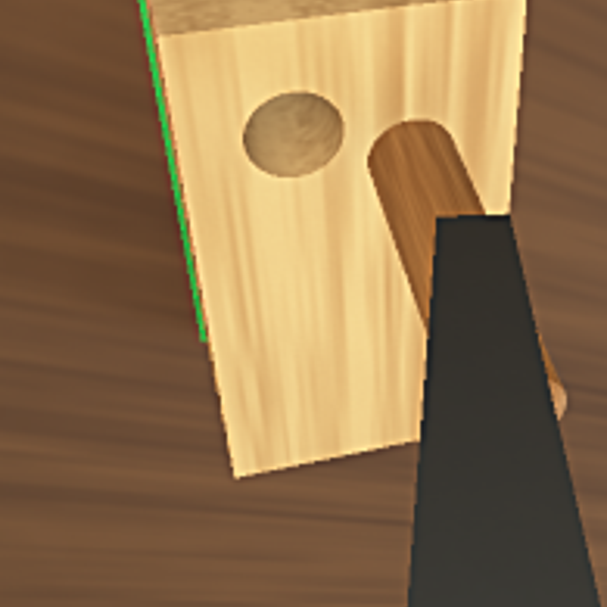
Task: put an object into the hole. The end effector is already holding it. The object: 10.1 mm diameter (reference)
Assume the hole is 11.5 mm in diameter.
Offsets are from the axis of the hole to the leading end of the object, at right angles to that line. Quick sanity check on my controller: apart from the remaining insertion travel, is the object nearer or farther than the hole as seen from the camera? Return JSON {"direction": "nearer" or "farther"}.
{"direction": "farther"}
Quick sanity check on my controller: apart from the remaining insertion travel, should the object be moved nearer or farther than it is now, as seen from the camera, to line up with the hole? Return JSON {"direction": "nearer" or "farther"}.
{"direction": "nearer"}
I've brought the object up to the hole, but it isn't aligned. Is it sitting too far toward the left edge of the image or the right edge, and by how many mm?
The right edge, 11 mm
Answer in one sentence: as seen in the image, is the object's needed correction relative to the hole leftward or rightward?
Its needed correction is leftward.
